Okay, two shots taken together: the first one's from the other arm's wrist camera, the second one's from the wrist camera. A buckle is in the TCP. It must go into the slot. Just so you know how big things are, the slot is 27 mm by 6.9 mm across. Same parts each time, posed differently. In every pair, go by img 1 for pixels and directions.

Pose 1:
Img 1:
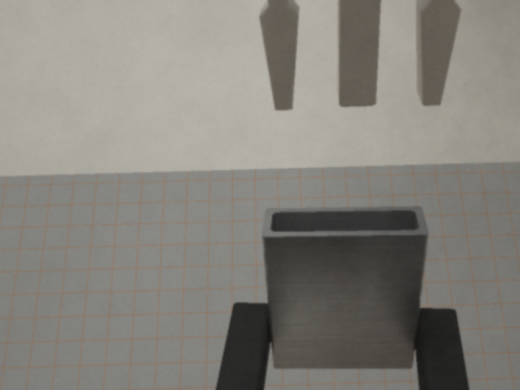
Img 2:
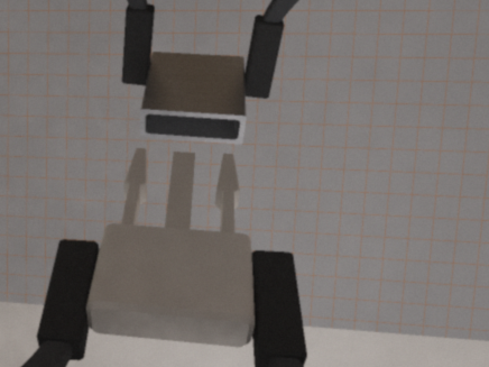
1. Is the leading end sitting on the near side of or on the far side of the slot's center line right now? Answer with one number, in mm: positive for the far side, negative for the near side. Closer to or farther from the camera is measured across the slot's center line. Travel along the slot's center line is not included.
-8
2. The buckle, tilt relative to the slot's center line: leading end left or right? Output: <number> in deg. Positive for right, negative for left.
0
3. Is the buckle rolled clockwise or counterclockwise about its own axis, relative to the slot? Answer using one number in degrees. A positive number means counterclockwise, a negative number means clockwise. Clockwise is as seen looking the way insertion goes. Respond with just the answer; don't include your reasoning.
+1
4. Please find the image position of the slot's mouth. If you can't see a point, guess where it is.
(343, 220)
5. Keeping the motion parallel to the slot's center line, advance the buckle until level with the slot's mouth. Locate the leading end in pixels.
(352, 244)

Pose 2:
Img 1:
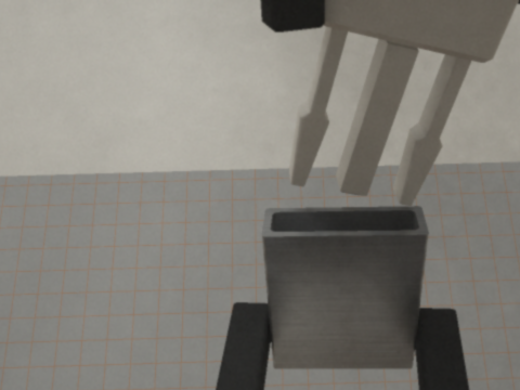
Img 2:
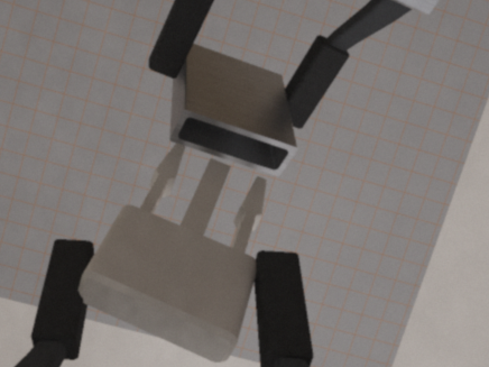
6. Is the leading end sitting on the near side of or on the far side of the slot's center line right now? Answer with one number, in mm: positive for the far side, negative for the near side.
+7
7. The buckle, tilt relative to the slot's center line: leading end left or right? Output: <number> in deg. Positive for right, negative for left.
-16
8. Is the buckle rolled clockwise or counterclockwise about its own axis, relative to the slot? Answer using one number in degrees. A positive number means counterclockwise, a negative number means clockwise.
+6
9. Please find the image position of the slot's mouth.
(343, 220)
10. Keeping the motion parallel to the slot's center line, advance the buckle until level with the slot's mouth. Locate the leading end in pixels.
(350, 202)

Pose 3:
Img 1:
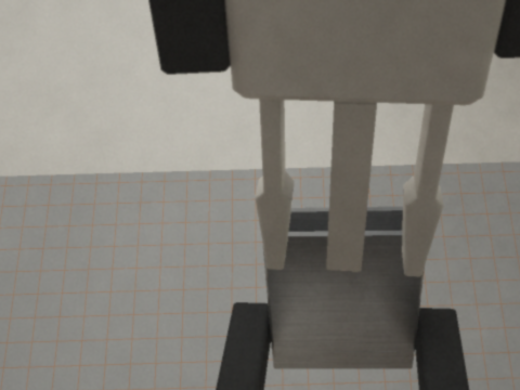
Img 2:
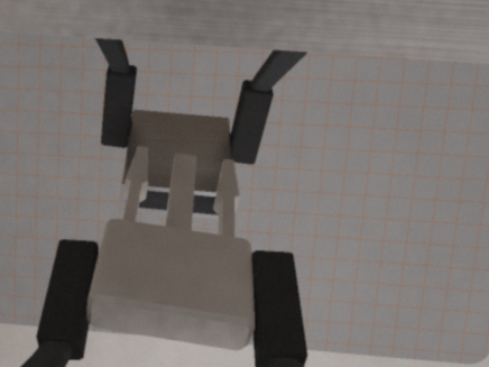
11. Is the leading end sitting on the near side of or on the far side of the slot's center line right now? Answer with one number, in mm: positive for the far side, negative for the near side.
-17
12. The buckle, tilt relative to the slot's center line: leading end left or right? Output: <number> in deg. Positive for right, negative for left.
-2
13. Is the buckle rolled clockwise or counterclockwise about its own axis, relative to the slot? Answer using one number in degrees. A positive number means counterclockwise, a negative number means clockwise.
-3
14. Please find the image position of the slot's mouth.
(343, 220)
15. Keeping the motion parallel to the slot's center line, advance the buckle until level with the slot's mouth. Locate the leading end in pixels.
(343, 277)

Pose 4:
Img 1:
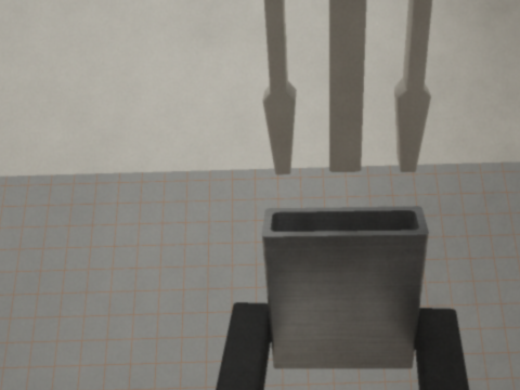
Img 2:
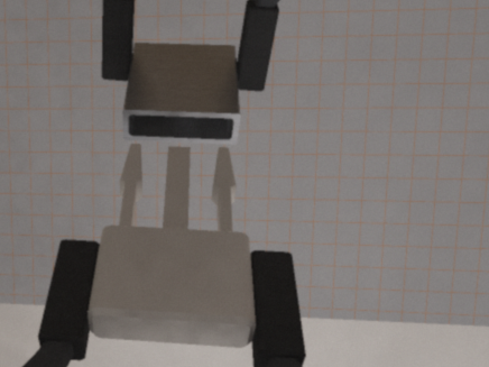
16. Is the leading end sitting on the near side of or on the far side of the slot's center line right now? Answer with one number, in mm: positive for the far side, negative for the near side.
0
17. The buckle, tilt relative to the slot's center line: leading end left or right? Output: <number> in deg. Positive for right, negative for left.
0
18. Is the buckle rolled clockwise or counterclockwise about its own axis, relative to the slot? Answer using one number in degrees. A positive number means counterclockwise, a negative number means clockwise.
0
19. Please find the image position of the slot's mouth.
(343, 220)
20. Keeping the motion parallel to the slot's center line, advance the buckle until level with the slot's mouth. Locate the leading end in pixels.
(343, 220)

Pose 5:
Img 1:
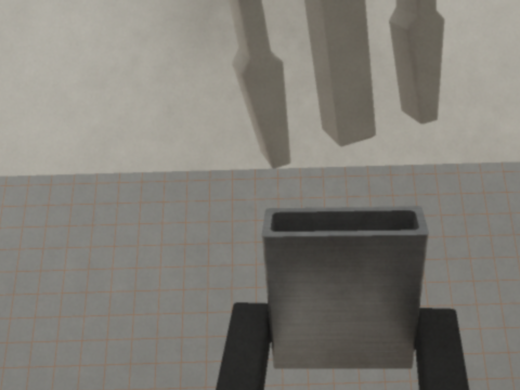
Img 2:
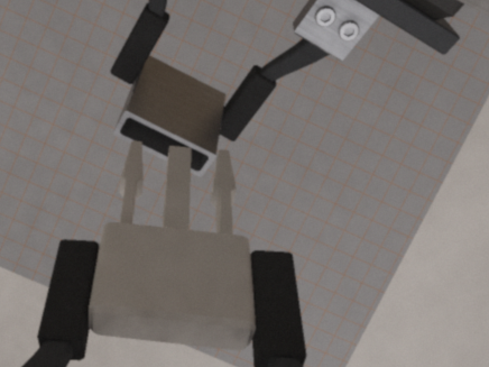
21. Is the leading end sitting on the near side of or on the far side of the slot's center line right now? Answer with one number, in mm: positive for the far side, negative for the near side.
-17
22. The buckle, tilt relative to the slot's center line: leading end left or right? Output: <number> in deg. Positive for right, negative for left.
+7
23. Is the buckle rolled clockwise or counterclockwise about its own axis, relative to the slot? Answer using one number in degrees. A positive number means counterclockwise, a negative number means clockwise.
+20
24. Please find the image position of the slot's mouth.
(343, 220)
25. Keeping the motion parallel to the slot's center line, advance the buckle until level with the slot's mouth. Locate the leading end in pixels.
(346, 277)

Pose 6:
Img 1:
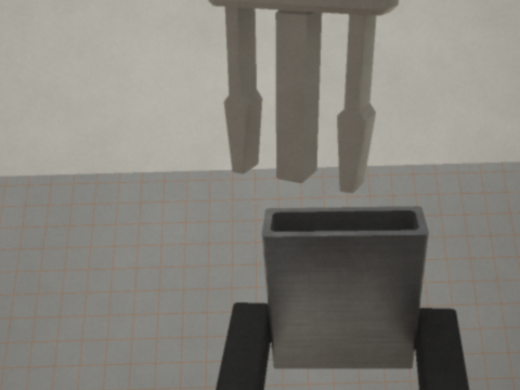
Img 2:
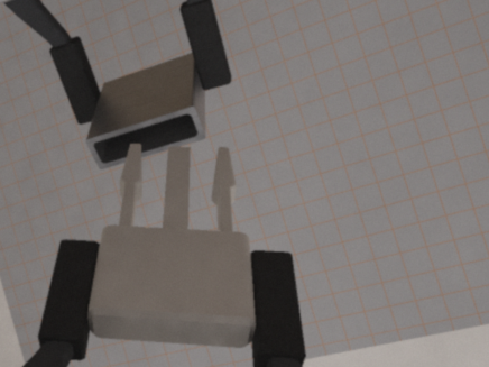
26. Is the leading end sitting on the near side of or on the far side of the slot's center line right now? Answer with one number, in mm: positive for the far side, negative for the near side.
+3
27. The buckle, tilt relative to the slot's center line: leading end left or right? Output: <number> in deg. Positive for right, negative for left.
-3
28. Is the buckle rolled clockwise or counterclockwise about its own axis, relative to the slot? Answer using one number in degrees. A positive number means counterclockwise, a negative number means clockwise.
-22
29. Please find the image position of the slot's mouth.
(343, 220)
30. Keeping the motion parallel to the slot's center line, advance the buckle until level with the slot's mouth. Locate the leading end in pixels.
(298, 213)
